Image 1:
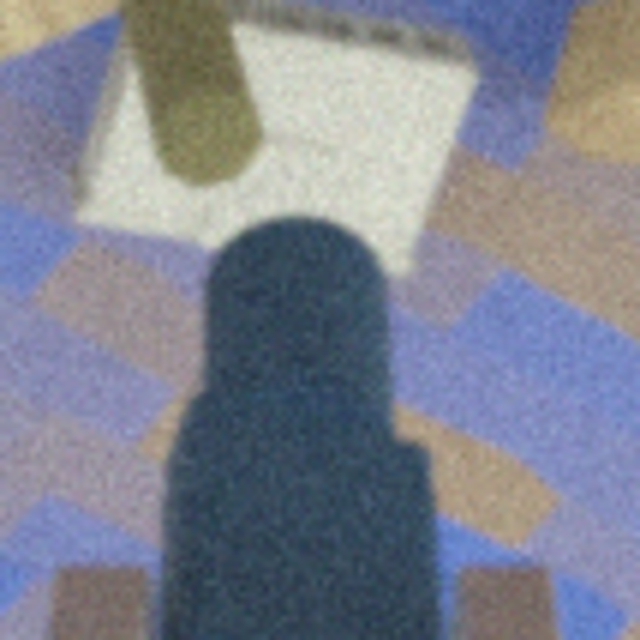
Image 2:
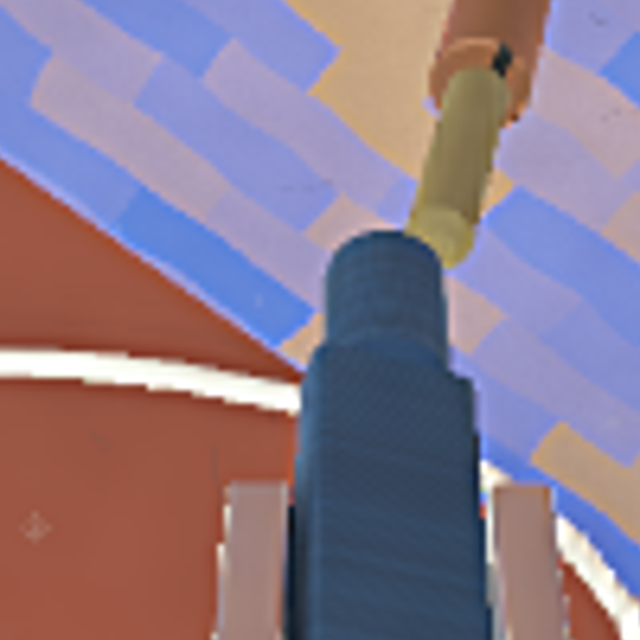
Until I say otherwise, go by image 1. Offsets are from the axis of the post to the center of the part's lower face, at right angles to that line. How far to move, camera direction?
4 mm toward the camera.
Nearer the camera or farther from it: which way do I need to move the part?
Nearer the camera.
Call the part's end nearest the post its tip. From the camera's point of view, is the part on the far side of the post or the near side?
The far side
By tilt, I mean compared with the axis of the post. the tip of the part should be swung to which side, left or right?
left
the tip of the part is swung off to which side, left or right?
right
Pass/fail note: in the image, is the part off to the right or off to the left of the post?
Off to the right
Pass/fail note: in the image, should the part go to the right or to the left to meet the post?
To the left
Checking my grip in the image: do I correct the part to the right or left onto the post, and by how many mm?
Left, 3 mm
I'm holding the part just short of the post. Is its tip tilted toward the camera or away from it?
Away from the camera.
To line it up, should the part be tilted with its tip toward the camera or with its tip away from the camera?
Tilt it 4° with its tip toward the camera.
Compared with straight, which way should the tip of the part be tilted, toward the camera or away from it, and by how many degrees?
Toward the camera, 4°
